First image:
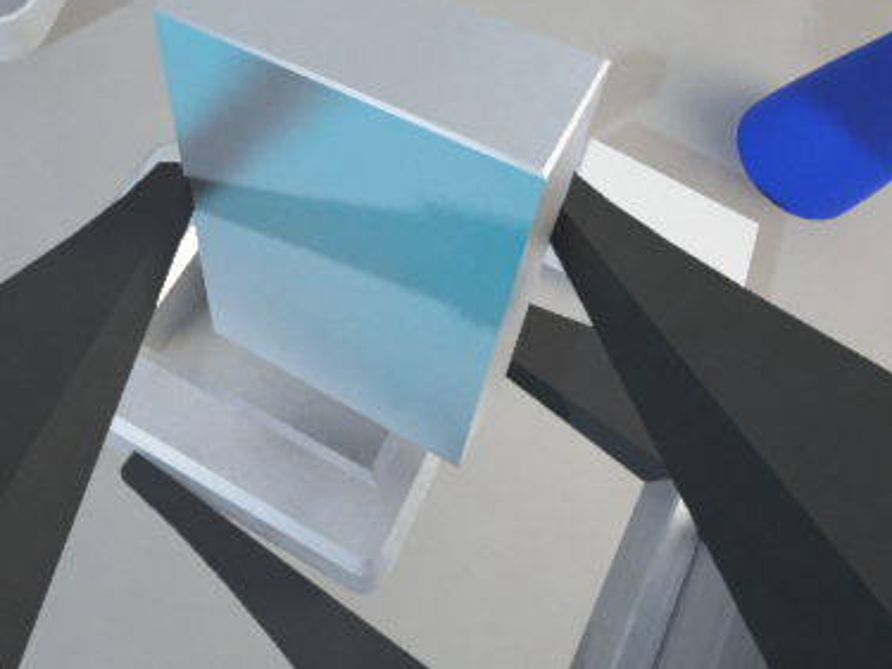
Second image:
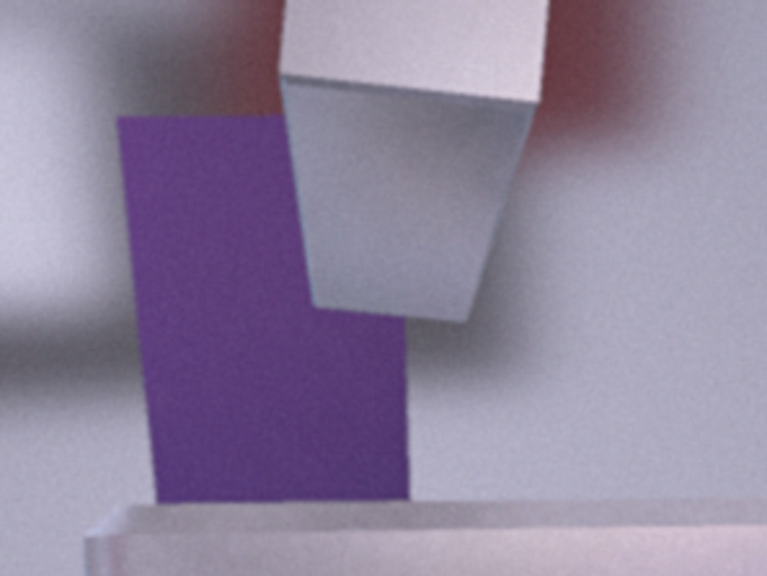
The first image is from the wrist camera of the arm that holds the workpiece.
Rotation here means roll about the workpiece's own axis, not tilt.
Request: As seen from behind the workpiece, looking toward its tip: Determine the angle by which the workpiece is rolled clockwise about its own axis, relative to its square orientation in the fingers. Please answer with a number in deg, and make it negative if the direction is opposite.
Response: 30
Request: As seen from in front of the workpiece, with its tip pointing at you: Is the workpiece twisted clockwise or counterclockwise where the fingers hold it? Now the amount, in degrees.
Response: 30° counterclockwise
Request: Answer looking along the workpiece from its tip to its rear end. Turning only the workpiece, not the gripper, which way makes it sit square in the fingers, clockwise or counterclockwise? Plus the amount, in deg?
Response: 30° clockwise
